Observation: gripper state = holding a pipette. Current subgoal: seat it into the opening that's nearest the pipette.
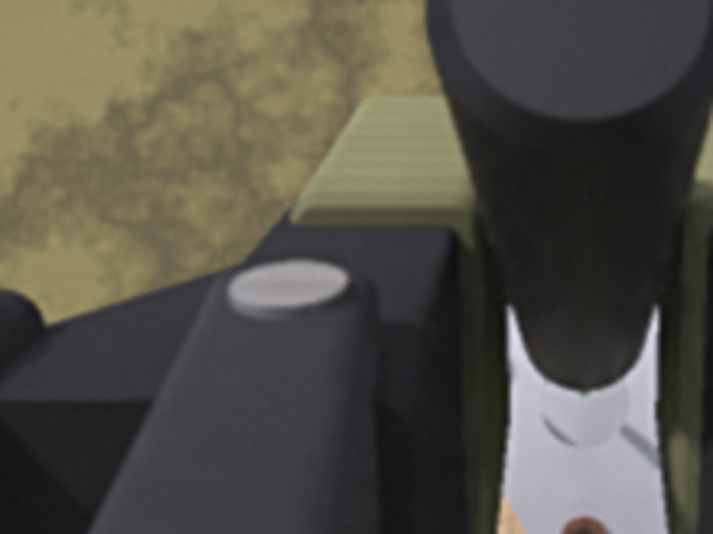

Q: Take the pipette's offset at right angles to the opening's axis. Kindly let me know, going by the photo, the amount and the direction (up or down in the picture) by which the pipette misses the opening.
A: Up, 1 mm
